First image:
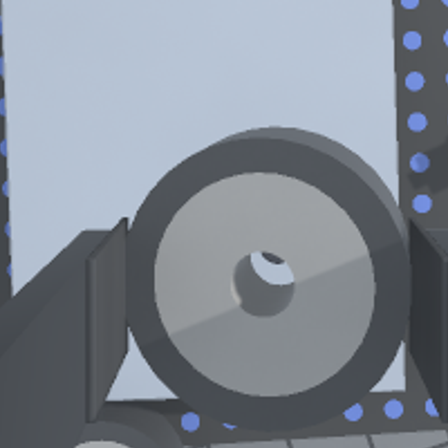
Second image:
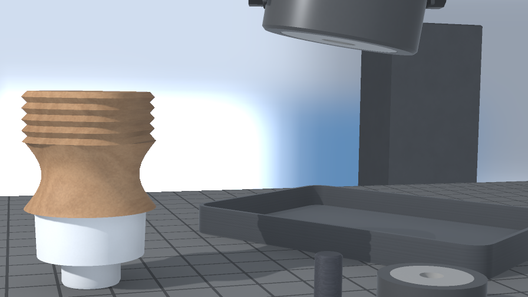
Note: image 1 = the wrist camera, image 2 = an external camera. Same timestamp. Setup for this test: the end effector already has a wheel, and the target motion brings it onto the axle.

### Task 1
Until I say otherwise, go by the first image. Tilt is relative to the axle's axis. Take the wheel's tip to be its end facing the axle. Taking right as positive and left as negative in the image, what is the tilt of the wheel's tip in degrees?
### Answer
9°
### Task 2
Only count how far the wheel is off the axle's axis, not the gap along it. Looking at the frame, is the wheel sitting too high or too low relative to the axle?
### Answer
Too high
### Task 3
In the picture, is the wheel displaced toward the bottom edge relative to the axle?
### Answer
No
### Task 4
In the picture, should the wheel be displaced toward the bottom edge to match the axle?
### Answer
Yes
